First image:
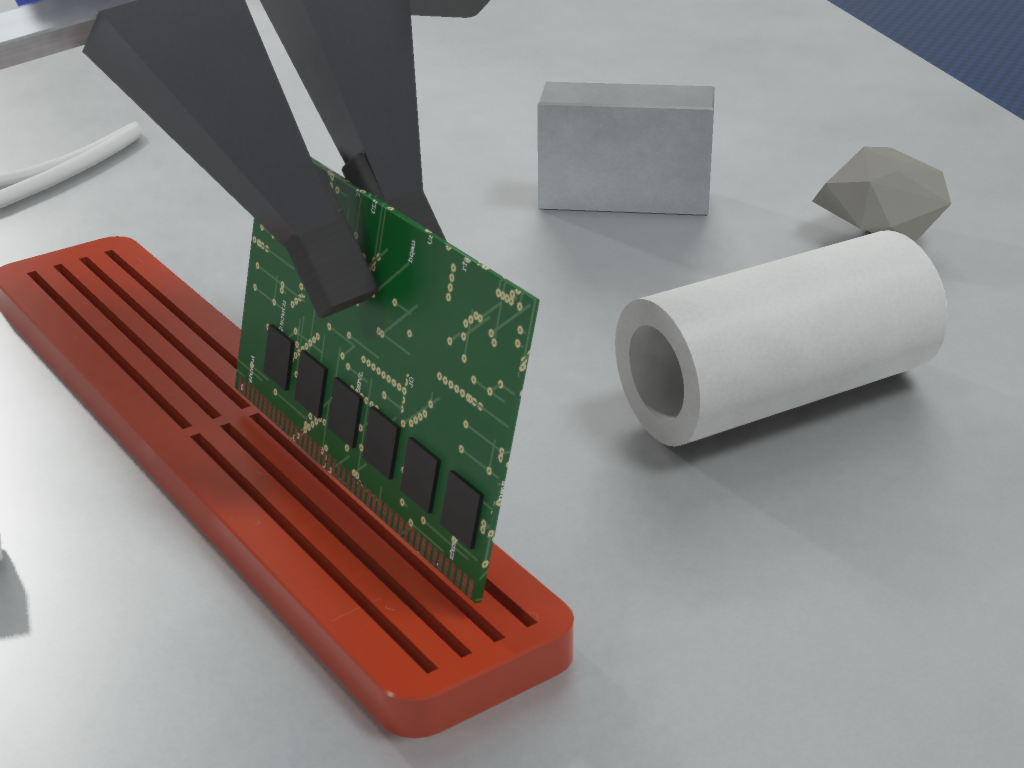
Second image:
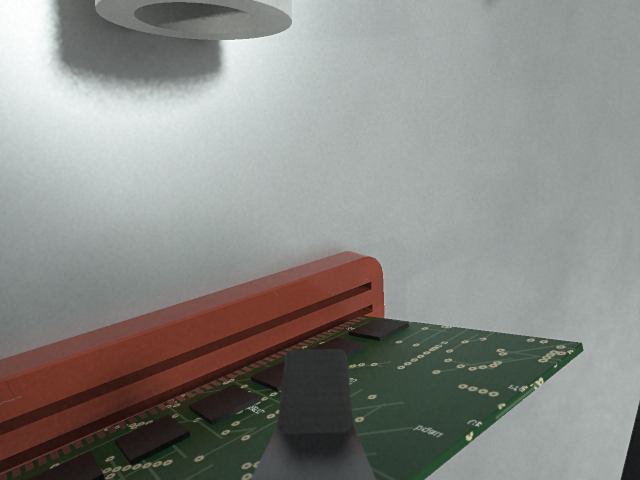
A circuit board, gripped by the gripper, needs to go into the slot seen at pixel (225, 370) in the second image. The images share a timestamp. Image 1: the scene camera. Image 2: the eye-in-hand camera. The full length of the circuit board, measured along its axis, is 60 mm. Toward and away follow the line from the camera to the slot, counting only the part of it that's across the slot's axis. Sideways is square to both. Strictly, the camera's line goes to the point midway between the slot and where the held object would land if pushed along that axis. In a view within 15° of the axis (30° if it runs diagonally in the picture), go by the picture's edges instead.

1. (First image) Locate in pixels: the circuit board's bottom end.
x=345, y=484

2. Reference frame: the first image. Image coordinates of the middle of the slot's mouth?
x=363, y=514

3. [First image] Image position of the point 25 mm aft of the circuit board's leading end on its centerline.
x=361, y=373

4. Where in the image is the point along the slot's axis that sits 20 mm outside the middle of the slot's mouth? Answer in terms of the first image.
x=357, y=431

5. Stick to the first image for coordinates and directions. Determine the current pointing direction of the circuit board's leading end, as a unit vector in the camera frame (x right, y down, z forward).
[-0.17, 0.91, 0.38]

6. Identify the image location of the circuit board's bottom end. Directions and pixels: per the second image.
x=203, y=388

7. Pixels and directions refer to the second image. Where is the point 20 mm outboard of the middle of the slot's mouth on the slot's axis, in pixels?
x=270, y=408

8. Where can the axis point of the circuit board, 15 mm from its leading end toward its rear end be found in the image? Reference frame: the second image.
x=232, y=404

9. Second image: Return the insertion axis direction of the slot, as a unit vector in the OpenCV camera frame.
[-0.61, -0.17, 0.77]

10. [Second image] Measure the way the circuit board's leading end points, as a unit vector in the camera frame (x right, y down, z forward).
[-0.58, 0.05, 0.81]

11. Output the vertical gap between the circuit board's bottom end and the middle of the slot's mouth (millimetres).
3.5

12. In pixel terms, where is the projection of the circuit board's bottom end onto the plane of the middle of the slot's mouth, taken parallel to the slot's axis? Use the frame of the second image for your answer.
x=197, y=382

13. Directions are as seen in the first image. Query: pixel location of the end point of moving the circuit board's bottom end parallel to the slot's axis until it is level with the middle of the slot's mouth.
x=346, y=498

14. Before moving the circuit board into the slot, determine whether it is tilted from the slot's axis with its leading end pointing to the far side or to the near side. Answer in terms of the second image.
far side

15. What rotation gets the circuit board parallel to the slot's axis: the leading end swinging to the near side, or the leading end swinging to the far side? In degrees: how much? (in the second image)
11.1° to the near side

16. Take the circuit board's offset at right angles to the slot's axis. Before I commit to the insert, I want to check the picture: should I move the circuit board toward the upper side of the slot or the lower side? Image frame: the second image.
Move it toward the upper side in the picture.

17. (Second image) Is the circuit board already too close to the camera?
Yes

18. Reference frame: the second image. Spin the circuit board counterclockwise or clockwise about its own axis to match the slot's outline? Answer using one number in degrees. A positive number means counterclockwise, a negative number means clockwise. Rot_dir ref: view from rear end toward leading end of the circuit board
-0.4

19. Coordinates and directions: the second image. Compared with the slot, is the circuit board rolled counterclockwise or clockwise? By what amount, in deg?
0.4° counterclockwise

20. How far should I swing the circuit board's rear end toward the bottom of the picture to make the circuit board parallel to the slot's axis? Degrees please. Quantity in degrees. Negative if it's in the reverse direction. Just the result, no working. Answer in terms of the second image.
6.9

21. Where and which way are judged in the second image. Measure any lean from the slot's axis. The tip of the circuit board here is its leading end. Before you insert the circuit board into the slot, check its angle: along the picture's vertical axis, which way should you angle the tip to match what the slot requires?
Up
